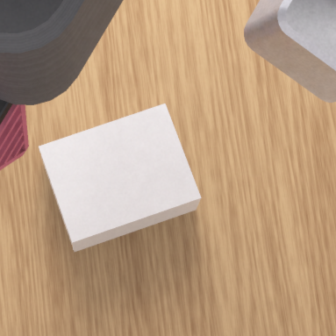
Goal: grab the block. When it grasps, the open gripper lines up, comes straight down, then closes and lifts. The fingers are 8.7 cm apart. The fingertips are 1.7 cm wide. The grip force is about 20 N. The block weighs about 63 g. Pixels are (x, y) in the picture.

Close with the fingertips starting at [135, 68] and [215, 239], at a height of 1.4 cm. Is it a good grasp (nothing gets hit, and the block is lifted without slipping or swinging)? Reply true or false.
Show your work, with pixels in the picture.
Way in: clear.
The fingers overlap it by 1.2 cm from their tips.
Width at the pads: 4.5 cm
Once gripped, the pads press on it head-on.
Weight: about 63 g
Center of mass: [119, 178], 2.7 cm horizontally from the middle of where it's gripped
The pads can hold that.
Answer: true
